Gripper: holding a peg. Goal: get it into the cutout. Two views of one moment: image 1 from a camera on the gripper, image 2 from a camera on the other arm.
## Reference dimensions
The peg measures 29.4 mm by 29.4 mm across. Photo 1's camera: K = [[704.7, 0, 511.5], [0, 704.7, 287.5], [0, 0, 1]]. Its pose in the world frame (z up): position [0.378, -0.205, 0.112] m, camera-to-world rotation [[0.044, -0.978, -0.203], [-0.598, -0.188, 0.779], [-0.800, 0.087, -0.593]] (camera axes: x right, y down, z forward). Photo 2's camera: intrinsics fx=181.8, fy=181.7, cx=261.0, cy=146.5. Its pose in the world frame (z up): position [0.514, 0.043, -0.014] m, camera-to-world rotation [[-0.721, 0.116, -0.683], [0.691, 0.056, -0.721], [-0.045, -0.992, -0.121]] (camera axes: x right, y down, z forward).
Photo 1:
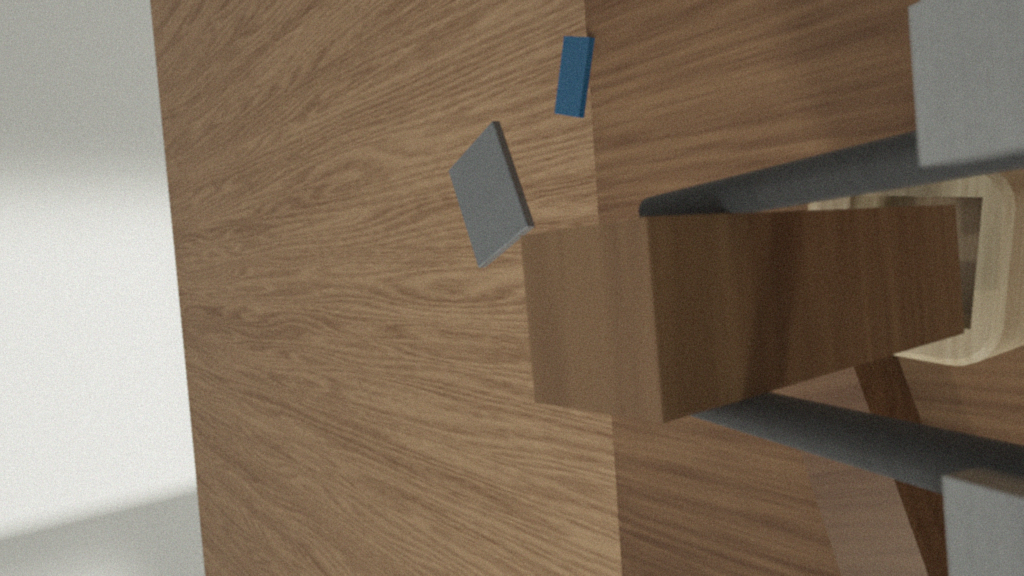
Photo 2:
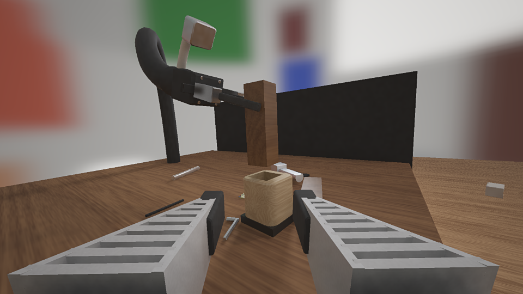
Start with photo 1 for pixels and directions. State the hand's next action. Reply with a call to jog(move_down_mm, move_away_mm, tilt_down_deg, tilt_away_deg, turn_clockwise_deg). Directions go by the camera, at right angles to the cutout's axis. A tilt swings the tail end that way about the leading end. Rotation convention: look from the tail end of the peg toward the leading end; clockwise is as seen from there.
jog(-2.9, 3.1, 0, 0, 8)
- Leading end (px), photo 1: (893, 272)
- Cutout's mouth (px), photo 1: (907, 258)
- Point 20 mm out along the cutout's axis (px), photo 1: (868, 263)
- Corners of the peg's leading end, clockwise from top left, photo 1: (831, 218), (955, 204), (964, 333), (839, 331)
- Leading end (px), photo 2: (263, 163)
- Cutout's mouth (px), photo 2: (265, 175)
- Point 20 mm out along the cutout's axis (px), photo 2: (264, 160)
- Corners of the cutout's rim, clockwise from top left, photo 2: (247, 176), (263, 171), (282, 174), (266, 180)
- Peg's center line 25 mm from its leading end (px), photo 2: (262, 145)
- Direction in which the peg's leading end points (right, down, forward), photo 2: [0.05, 0.99, 0.12]
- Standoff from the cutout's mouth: 15.0 mm
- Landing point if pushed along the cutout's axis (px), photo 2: (264, 174)
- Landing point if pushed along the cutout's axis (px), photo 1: (921, 267)

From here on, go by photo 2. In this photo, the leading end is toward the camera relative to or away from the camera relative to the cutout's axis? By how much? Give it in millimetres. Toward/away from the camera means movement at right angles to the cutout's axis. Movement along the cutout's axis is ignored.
4.0 mm away
